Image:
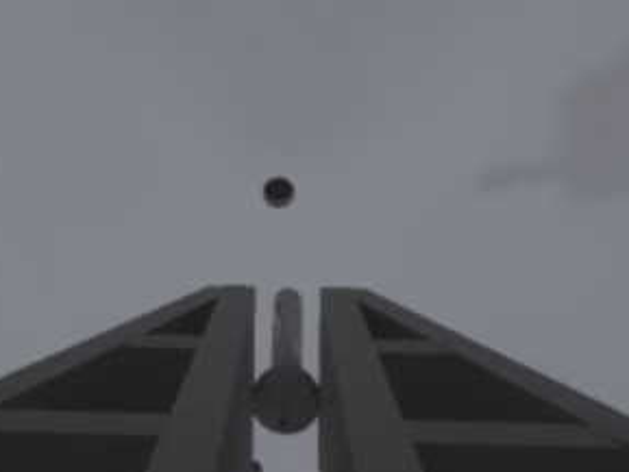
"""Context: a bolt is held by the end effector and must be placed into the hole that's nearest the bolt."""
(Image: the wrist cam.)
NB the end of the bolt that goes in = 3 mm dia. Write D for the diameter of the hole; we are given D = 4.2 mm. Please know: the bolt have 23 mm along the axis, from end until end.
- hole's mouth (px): x=278, y=192
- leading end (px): x=288, y=300
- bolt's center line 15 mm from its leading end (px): x=286, y=363
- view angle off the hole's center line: 17.0°
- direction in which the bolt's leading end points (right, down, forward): [0.05, -0.24, 0.97]
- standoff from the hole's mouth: 2.93 cm
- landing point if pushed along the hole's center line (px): x=289, y=213
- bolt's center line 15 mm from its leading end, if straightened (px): x=287, y=364
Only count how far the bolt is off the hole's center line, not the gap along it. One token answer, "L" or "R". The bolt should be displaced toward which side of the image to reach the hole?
L
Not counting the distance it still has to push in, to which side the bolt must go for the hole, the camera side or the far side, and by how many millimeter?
To the camera side, 2.7 mm.
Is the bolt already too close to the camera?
No
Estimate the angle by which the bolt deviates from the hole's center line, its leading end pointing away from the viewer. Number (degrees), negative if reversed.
0.0
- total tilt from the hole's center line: 0.2°
